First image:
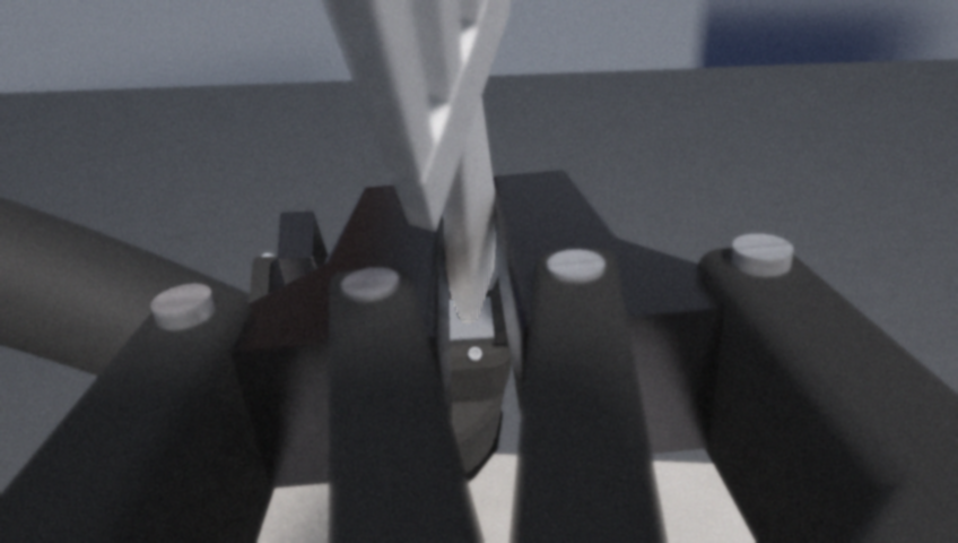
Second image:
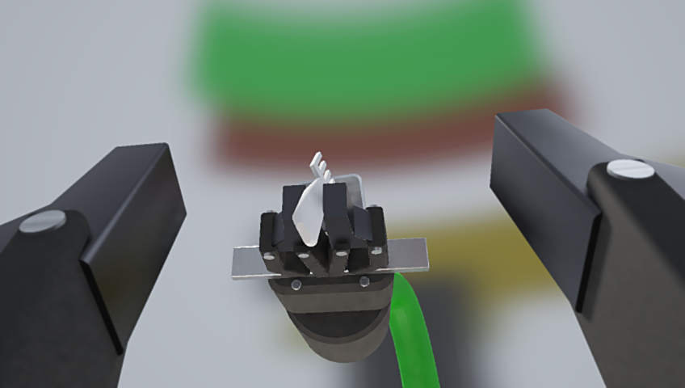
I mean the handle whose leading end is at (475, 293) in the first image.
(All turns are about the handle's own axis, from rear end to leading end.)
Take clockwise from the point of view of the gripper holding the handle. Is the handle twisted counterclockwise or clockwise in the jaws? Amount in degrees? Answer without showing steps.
23° clockwise

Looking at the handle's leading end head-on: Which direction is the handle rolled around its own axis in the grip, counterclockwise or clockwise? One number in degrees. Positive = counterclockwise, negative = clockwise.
+23
